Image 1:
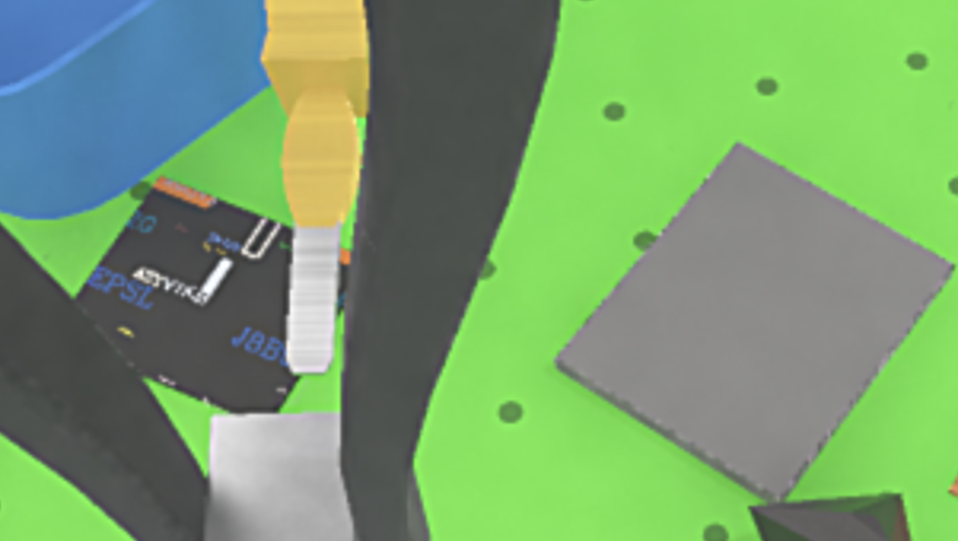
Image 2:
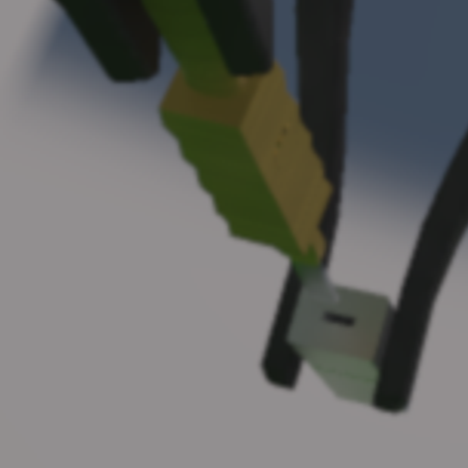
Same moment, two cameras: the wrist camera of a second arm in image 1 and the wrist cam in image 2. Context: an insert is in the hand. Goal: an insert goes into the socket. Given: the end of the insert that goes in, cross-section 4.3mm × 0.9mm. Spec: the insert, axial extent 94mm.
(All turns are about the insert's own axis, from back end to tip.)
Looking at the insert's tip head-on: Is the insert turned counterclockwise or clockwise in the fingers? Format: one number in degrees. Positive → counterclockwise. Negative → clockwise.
21
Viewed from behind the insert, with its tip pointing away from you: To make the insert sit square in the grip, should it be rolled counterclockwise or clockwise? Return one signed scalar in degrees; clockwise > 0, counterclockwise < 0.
-21
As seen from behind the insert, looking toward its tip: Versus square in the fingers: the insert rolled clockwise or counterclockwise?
Clockwise
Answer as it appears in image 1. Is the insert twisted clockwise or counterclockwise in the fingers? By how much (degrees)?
21 deg counterclockwise
